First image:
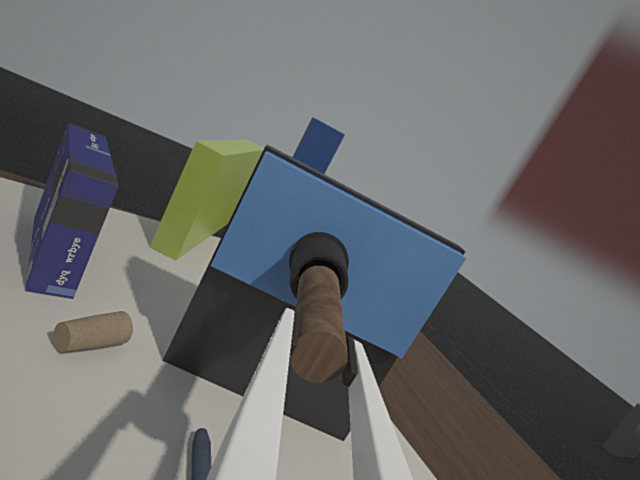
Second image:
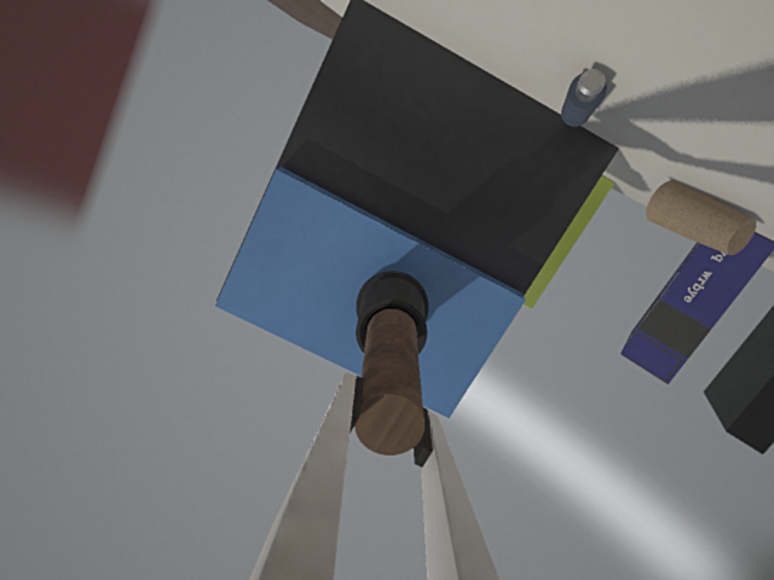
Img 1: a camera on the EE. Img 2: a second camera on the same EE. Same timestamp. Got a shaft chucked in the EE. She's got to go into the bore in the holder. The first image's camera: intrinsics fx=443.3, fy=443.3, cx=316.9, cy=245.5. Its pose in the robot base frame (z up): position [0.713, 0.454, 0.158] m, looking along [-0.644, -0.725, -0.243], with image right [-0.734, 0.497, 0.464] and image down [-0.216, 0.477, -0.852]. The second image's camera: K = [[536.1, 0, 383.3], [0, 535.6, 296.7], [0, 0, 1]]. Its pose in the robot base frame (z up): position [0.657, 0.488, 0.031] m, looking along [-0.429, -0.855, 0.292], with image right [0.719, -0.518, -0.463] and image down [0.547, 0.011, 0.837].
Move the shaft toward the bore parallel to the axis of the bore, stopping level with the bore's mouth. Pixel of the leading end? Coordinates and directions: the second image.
(391, 330)
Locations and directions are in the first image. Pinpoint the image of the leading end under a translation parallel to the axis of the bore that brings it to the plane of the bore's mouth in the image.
(318, 284)
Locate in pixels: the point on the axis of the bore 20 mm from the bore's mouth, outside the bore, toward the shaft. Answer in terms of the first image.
(319, 299)
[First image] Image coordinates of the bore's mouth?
(319, 281)
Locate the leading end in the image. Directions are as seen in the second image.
(391, 332)
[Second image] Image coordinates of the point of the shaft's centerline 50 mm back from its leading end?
(390, 401)
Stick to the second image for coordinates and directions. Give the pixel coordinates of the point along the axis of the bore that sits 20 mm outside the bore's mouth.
(390, 356)
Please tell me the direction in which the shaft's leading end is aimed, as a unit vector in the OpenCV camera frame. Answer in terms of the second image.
[0.02, -0.32, 0.95]
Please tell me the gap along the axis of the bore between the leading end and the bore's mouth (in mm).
1.1 mm
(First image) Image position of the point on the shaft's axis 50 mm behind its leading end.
(318, 338)
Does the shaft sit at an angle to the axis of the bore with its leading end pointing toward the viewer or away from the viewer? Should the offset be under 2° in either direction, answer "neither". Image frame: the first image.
neither
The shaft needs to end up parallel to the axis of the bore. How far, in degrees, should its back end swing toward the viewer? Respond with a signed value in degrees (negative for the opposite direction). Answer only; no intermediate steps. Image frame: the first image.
0
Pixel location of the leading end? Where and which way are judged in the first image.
(318, 284)
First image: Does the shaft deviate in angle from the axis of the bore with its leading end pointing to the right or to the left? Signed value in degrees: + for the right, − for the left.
0
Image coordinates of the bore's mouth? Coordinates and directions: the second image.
(391, 333)
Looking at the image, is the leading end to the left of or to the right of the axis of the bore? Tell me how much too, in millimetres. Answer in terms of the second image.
right, 0.1 mm
